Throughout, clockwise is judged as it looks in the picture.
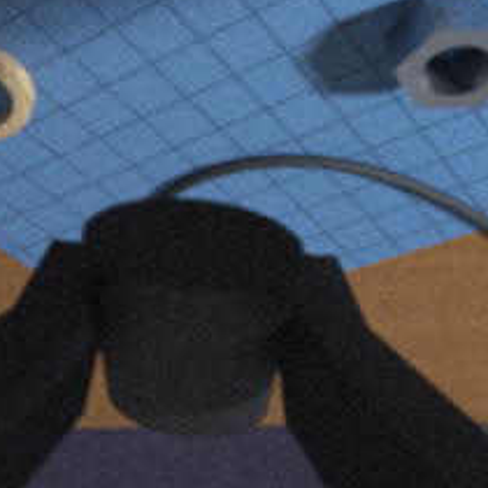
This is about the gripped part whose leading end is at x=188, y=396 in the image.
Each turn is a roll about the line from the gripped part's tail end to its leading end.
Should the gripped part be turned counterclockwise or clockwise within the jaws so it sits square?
counterclockwise

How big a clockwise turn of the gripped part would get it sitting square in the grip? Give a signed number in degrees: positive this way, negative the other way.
-3
